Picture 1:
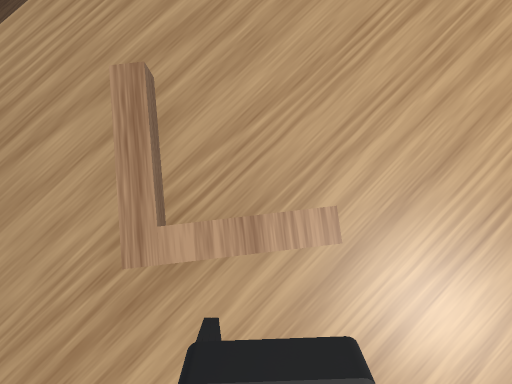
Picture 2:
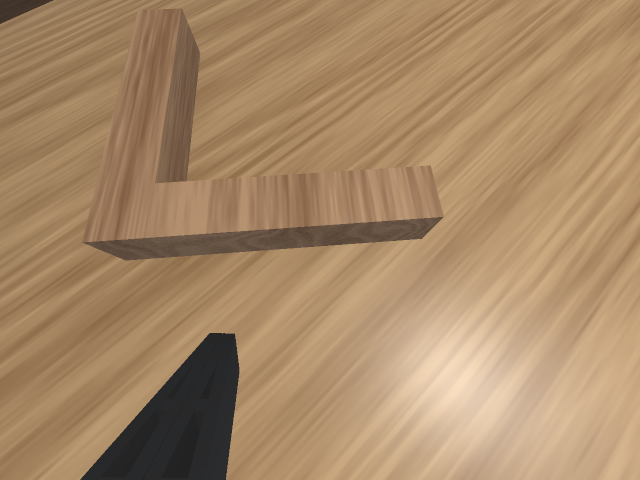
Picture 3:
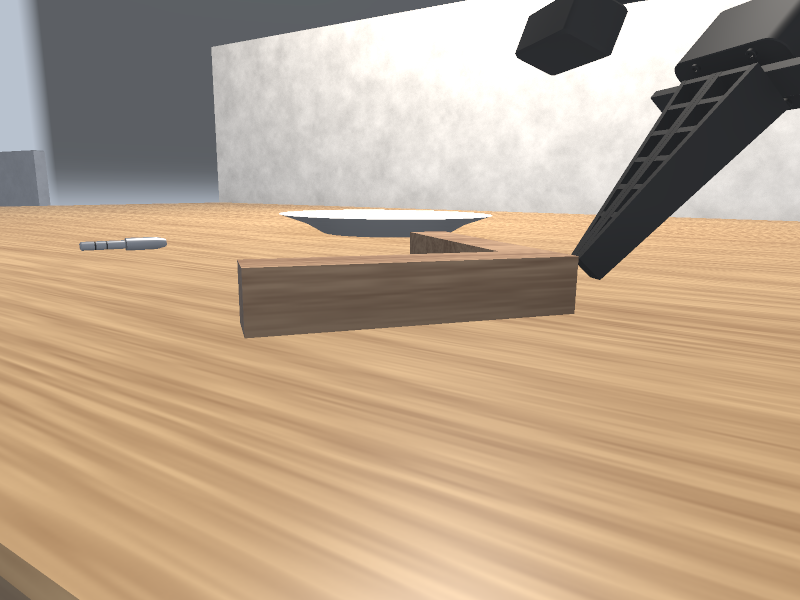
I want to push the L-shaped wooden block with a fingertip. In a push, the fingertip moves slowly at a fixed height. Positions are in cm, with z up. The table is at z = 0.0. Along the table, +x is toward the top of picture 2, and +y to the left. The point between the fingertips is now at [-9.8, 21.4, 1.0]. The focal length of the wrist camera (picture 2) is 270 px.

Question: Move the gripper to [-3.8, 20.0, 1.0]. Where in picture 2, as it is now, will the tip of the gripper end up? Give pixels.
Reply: [275, 198]

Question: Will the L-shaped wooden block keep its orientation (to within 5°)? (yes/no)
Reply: no

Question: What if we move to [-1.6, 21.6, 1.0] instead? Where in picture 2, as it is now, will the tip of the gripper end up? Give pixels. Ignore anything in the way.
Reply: [243, 154]

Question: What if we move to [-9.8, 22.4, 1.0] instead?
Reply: [196, 352]
